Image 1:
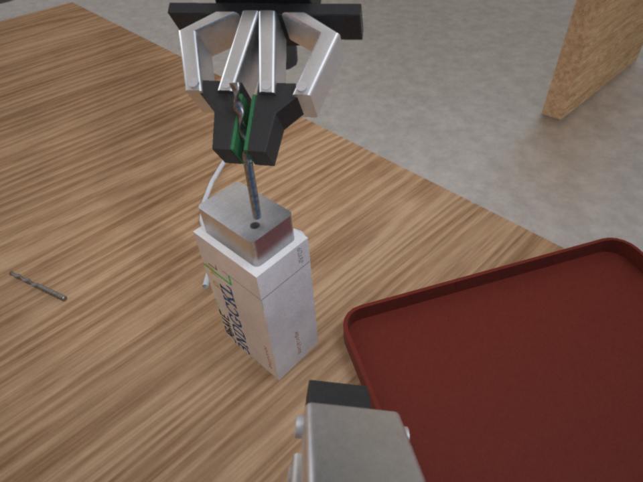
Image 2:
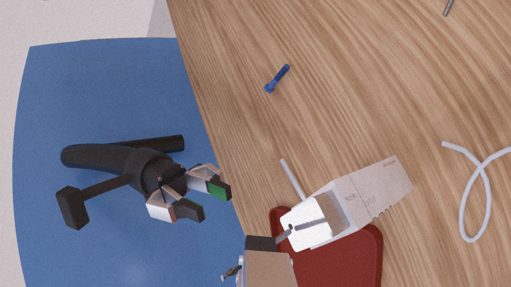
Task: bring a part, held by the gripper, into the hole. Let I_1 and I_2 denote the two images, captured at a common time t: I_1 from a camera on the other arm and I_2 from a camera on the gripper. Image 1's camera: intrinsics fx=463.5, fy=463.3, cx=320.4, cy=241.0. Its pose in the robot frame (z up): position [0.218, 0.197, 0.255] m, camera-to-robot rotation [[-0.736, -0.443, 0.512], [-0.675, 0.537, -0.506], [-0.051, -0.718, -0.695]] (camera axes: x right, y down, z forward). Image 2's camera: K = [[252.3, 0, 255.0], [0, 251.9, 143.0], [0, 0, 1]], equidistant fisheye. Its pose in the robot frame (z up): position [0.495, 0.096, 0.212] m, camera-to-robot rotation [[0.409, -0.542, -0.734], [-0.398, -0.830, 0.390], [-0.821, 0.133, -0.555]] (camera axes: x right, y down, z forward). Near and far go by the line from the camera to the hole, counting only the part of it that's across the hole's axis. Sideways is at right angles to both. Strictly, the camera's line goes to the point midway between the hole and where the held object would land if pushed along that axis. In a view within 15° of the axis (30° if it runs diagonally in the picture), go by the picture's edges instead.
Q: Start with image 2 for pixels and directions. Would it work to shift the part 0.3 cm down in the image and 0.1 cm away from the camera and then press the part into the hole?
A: Not yet. That move goes the wrong way. Swing the part's rear end 9 degrees up in the image and 13 degrees away from the camera, pivoting on its leading end. Shift the part 0.3 cm up in the image and 0.1 cm away from the camera. Then push it straight in.
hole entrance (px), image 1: [254, 225]
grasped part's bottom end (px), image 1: [257, 217]
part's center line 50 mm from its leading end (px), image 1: [238, 110]
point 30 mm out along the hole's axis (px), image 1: [244, 173]
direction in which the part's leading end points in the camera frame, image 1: [0.09, 0.87, 0.48]
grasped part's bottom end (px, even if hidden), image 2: [289, 231]
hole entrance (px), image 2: [290, 226]
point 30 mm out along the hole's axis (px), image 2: [253, 242]
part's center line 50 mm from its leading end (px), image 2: [237, 268]
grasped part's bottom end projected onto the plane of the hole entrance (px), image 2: [292, 229]
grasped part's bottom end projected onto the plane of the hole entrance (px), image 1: [258, 222]
